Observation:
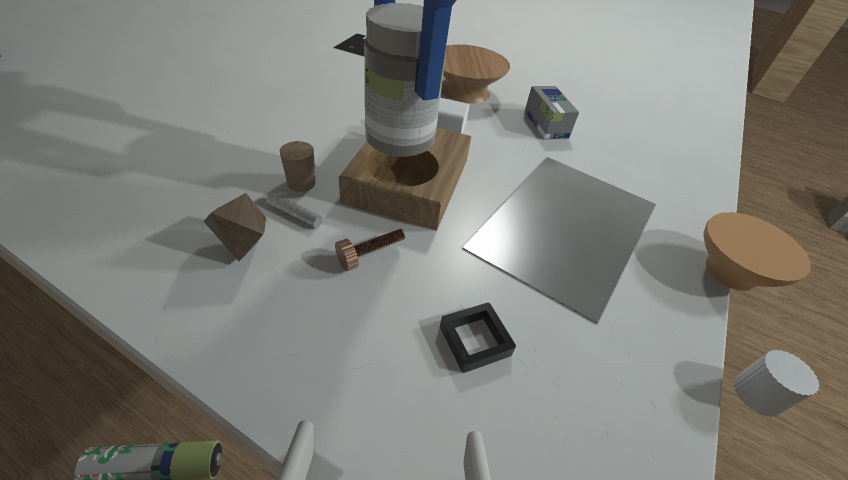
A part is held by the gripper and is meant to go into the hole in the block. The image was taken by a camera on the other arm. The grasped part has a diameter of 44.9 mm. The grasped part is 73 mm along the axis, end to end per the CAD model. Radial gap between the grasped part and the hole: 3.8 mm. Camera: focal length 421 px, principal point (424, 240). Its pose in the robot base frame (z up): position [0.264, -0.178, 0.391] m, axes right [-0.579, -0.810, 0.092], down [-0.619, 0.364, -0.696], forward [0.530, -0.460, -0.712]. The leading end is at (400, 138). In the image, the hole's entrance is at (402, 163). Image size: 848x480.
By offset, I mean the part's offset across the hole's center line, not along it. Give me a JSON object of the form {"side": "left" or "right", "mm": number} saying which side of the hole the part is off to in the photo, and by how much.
{"side": "left", "mm": 2.9}
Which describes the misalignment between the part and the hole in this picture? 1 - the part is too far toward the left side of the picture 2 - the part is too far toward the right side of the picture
1
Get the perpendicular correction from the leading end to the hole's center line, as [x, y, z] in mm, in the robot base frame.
[9.6, -10.3, 0.0]
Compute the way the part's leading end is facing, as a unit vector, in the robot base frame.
[0.00, 0.00, -1.00]
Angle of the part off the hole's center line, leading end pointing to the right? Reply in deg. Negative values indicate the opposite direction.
0
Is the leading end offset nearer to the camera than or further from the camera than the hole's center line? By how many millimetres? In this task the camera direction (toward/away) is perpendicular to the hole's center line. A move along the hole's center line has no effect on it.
Nearer, 13.8 mm
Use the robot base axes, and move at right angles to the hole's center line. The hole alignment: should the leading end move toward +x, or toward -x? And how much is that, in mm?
+x, 9.6 mm
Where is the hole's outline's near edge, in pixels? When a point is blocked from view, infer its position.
(401, 186)
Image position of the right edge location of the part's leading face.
(431, 141)
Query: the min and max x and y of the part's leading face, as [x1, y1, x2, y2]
[368, 122, 431, 156]
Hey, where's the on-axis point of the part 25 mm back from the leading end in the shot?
(402, 102)
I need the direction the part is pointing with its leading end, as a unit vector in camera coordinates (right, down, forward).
[-0.09, 0.70, 0.71]
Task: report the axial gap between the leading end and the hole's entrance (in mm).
29.3 mm
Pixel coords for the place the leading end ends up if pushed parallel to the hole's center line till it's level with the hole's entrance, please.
(397, 175)
